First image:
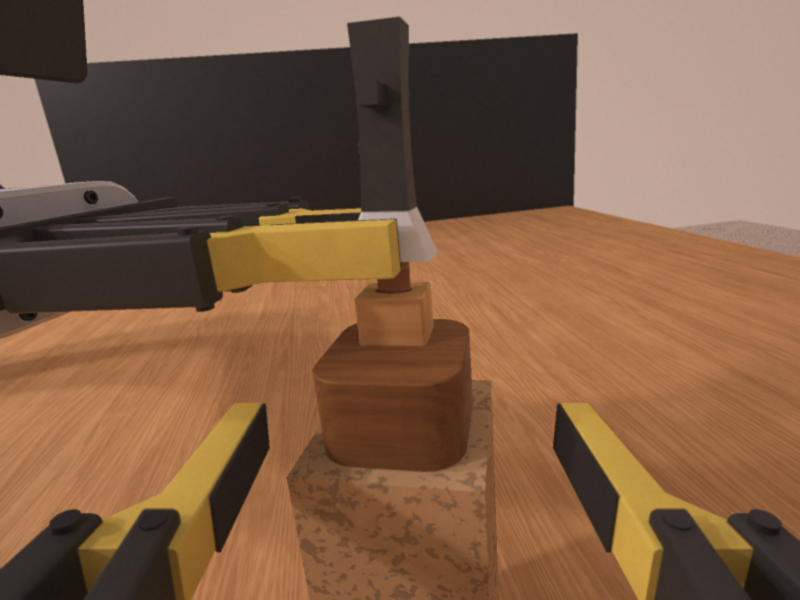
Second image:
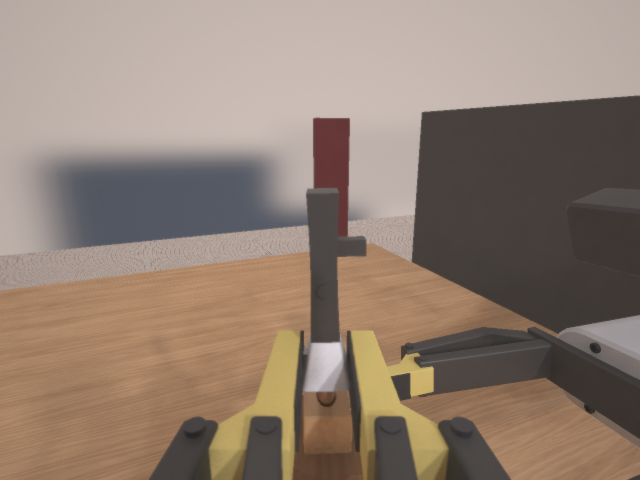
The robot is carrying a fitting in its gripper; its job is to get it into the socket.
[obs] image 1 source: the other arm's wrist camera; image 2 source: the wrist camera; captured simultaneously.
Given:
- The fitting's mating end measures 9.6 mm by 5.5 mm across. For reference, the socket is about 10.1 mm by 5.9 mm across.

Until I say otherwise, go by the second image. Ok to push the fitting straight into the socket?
Not yet. Roll the fitting 2 degrees counterclockwise, as seen from its top. Then guide it straight in.
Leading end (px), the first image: [394, 288]
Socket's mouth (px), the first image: [393, 290]
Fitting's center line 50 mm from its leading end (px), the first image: [383, 100]
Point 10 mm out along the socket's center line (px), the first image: [390, 255]
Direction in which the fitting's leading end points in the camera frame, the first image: [0.05, 0.96, 0.29]
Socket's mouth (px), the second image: [326, 395]
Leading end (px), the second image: [326, 394]
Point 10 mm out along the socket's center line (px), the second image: [326, 369]
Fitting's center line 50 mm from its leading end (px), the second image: [323, 248]
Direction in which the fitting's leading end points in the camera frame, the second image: [0.02, 0.97, 0.24]
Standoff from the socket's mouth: 0.3 mm
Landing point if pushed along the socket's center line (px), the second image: [326, 395]
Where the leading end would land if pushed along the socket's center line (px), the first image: [394, 289]
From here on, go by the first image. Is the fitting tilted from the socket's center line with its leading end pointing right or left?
Left
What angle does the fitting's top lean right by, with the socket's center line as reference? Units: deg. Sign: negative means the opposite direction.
+2
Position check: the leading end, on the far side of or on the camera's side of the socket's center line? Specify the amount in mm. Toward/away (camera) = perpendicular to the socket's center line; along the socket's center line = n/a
0.0 mm
